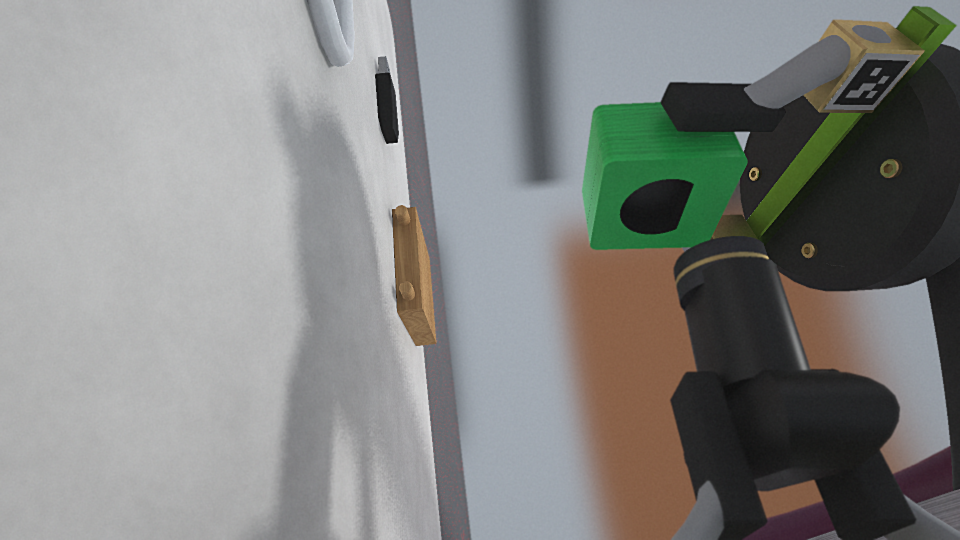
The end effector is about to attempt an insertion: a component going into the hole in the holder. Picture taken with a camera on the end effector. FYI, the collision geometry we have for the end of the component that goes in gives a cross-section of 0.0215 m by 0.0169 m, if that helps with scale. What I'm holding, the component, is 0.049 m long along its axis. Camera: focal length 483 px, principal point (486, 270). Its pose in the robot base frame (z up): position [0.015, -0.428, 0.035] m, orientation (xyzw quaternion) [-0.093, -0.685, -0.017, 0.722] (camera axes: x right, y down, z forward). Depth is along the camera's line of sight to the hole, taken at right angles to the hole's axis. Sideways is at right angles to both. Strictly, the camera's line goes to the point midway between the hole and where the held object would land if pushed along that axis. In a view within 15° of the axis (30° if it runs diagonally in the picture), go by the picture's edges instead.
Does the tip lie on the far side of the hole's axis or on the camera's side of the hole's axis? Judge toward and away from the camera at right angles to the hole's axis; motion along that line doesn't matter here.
camera's side
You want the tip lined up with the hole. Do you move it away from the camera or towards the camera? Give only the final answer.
away
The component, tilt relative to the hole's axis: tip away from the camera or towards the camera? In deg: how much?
5° towards
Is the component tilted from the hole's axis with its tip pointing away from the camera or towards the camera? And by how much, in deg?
5° towards
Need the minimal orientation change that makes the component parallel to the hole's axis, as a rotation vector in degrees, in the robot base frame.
[0, -1, -6]
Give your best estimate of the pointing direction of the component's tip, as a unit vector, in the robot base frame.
[-0.63, -0.76, 0.14]
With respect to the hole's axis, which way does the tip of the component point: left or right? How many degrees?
3° right
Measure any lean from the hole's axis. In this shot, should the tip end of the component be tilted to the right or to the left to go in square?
It should be tilted to the left.
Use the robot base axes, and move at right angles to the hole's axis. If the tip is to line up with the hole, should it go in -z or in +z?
-z
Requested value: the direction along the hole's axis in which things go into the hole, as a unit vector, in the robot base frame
[-0.71, -0.70, 0.13]
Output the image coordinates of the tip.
(719, 260)
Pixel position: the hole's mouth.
(660, 208)
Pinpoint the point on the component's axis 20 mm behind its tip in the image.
(740, 337)
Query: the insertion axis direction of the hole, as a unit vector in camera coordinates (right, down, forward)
[0.01, -0.81, 0.59]
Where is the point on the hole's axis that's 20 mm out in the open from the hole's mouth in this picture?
(676, 265)
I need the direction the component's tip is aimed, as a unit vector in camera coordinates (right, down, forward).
[0.02, -0.86, 0.51]
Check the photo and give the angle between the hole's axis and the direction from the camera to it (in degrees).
49
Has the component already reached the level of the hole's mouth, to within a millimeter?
no
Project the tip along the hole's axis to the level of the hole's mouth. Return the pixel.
(695, 190)
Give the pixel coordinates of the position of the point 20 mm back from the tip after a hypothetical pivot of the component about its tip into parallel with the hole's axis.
(745, 333)
